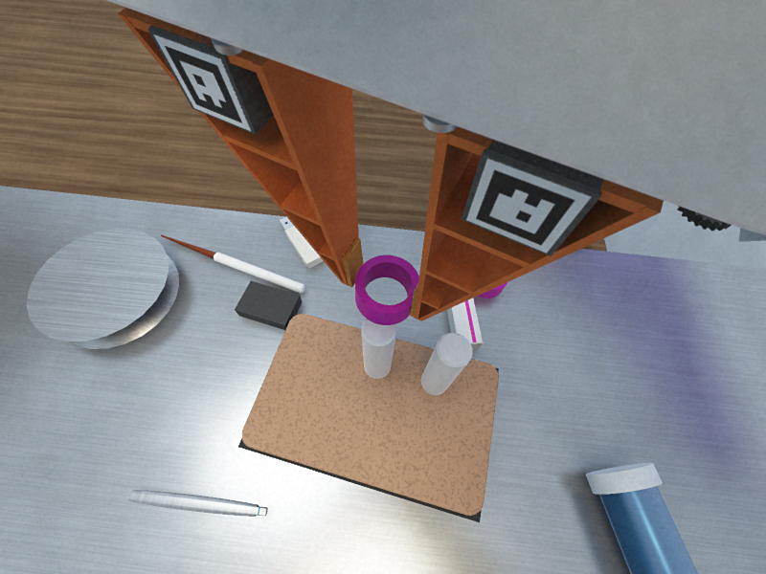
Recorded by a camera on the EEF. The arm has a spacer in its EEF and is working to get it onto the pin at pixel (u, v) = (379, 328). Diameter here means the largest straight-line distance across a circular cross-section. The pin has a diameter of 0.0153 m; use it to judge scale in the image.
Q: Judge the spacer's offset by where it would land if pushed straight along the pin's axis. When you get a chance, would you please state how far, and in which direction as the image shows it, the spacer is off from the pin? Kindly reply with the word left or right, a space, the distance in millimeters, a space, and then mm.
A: right 2 mm
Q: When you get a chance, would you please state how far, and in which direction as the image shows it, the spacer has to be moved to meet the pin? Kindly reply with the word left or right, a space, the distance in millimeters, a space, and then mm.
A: left 2 mm
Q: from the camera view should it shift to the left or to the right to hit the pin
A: to the left
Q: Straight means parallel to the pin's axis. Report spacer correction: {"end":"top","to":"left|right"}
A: {"end":"top","to":"left"}
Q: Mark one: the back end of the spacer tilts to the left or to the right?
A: right
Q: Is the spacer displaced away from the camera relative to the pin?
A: Yes
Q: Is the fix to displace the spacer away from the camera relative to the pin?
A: No
